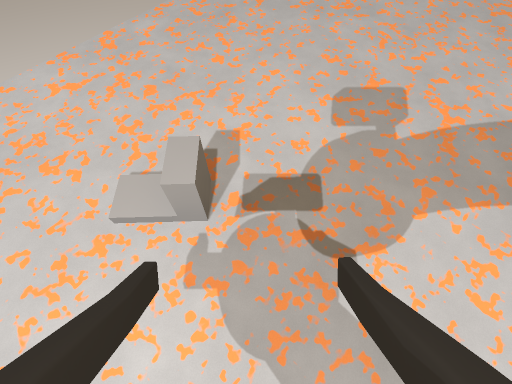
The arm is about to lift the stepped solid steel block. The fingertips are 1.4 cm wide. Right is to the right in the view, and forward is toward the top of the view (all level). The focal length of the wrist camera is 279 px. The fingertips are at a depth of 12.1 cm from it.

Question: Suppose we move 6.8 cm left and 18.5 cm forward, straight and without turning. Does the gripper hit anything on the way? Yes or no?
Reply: No

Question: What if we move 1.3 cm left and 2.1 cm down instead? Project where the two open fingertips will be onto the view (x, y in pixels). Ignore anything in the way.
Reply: [144, 287] and [300, 283]

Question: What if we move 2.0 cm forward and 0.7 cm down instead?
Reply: [169, 239] and [328, 235]

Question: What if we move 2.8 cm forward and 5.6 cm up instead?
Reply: [119, 140] and [368, 135]

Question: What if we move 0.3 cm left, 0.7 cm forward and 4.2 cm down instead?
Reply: [177, 282] and [313, 279]

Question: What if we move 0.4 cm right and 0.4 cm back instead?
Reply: [166, 285] and [349, 281]

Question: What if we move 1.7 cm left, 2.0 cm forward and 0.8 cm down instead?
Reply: [135, 238] and [292, 235]

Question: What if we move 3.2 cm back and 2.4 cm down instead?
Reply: [161, 362] and [335, 358]
